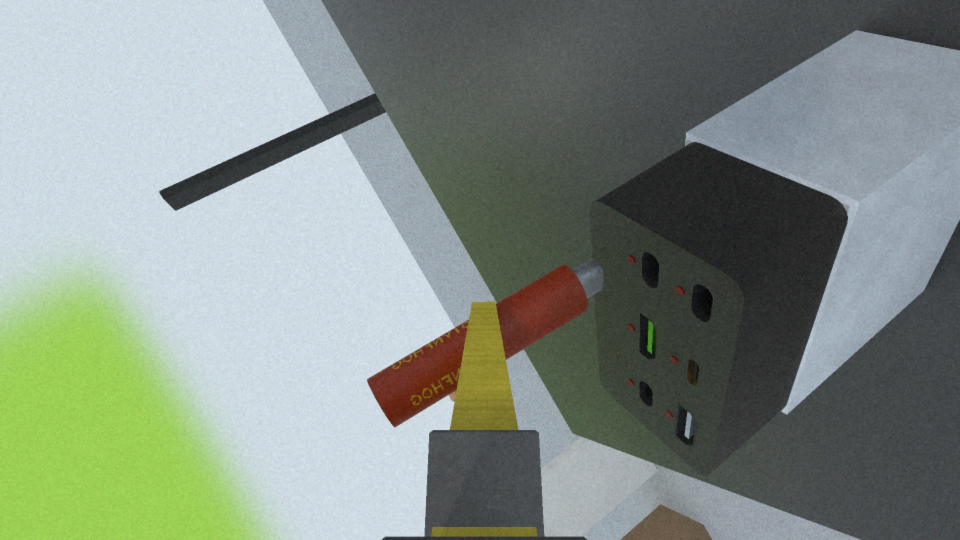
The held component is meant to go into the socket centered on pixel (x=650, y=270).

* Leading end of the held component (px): [597, 274]
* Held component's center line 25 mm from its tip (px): [495, 335]
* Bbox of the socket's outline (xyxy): [641, 252, 659, 288]
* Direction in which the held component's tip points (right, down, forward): [0.85, -0.49, 0.18]
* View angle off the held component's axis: 69 degrees
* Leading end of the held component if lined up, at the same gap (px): [615, 295]
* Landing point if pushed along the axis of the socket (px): [632, 250]
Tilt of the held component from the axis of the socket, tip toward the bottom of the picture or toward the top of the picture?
Down
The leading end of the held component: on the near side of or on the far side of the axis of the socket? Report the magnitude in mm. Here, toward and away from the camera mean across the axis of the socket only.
0.9 mm to the far side
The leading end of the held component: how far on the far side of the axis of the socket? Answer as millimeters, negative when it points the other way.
0.9
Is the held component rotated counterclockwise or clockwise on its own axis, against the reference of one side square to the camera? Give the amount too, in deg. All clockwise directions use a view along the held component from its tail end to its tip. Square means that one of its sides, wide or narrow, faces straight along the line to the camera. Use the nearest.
29 degrees counterclockwise
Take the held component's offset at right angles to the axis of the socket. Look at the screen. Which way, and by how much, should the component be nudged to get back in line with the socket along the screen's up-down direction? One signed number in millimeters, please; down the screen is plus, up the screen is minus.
+5.5 mm
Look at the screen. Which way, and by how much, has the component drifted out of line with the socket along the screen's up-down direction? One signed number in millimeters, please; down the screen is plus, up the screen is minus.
-5.5 mm
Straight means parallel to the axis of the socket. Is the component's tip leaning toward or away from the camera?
It's leaning toward the camera.
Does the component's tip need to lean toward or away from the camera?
It needs to lean away from the camera.
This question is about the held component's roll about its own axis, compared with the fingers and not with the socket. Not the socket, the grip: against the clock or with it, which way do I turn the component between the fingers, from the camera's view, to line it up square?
with
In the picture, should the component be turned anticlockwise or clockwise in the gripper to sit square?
clockwise
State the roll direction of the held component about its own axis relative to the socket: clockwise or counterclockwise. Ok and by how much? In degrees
10 degrees clockwise
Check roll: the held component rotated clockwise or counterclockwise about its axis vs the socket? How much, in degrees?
10 degrees clockwise
